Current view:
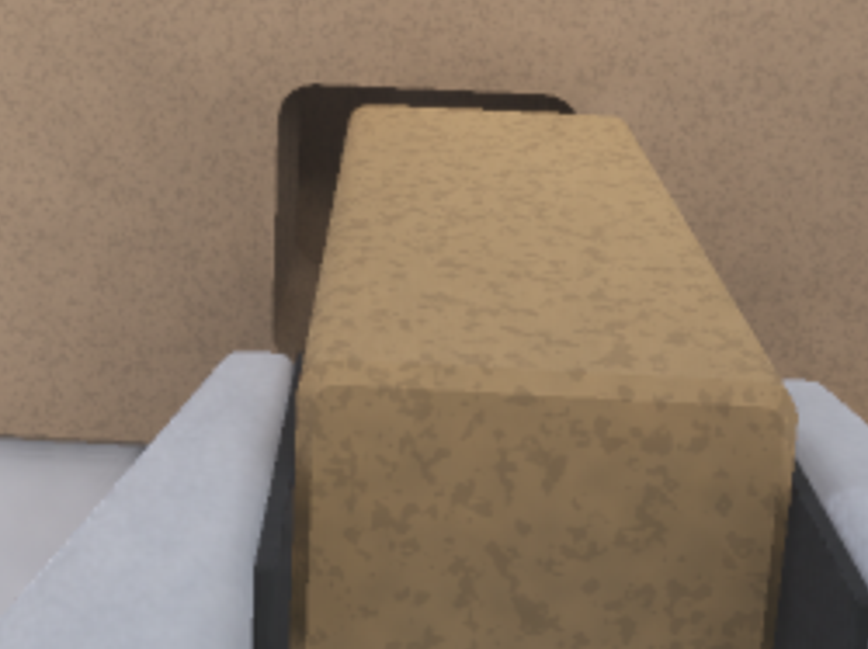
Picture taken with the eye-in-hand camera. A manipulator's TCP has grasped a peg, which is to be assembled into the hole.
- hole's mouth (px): (423, 233)
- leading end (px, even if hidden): (482, 241)
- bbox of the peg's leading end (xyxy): [350, 112, 619, 367]
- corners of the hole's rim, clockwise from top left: (278, 82), (582, 96), (562, 380), (271, 365)
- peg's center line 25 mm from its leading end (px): (494, 324)
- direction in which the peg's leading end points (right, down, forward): [0.04, -0.20, 0.98]
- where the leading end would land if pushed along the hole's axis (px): (480, 230)
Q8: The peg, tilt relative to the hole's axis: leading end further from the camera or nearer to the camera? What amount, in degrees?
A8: 0°
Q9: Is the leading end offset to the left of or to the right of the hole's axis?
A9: right
